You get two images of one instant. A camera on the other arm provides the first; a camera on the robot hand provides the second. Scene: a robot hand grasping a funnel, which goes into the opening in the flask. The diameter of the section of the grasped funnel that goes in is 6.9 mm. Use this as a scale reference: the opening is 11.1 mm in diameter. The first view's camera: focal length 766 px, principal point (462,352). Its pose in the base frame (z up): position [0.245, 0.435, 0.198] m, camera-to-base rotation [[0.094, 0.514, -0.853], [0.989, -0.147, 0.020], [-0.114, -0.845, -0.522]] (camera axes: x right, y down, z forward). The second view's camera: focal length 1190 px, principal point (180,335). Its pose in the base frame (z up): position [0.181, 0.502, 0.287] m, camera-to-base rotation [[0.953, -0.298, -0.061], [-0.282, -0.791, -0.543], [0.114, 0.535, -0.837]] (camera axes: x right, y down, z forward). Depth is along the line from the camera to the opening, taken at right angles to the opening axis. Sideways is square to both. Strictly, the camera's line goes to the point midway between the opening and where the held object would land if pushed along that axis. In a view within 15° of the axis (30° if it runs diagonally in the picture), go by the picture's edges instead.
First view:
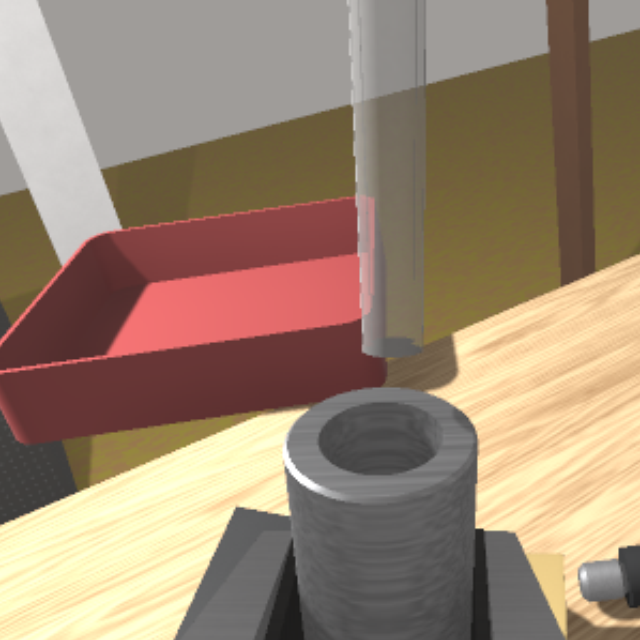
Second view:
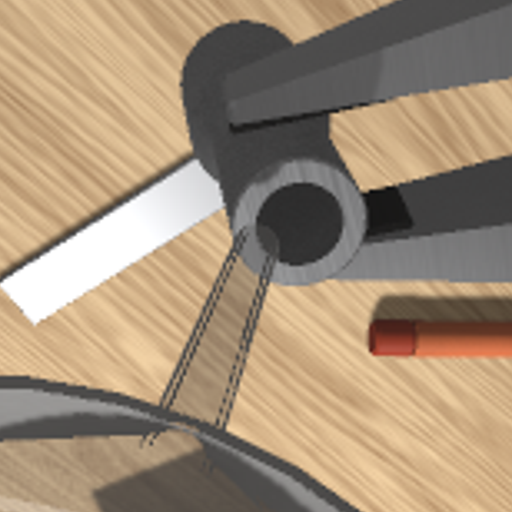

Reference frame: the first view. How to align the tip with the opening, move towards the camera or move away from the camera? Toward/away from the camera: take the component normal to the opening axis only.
towards

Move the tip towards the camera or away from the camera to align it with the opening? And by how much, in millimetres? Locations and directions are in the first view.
towards, 6 mm

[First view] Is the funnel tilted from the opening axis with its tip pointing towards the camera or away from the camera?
towards

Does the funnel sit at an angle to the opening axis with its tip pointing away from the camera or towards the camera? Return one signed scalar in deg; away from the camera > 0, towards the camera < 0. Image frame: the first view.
-16

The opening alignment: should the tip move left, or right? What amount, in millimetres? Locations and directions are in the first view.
left, 1 mm

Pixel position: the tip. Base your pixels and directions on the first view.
(393,350)

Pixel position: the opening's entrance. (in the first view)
(381,436)

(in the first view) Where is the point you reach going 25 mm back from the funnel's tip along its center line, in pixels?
(388,60)

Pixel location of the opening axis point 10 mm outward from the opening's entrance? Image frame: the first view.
(377,336)

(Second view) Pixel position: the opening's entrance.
(299,224)

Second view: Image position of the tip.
(257,244)

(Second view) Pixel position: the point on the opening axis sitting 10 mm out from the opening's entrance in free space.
(311,253)

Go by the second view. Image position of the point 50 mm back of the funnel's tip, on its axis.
(164,489)

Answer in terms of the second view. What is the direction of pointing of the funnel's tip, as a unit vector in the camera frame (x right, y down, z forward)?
[0.21, -0.48, 0.85]

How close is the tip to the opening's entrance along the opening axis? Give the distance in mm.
5 mm

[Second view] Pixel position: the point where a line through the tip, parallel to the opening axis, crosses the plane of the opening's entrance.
(252,229)

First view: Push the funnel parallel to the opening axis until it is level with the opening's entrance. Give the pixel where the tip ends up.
(394,400)
